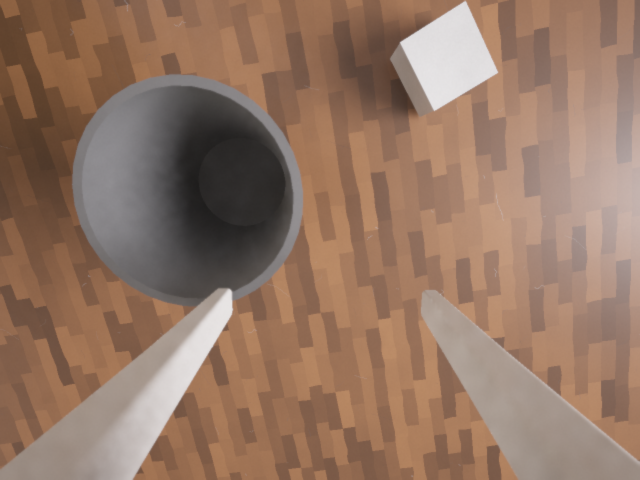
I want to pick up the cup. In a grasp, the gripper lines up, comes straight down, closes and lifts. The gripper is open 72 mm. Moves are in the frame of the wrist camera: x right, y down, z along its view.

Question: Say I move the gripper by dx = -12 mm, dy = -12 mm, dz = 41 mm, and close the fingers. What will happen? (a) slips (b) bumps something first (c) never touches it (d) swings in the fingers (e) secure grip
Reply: b

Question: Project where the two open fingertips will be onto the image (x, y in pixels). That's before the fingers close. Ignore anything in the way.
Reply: [227, 262] and [373, 263]

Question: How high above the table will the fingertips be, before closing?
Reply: 49 mm
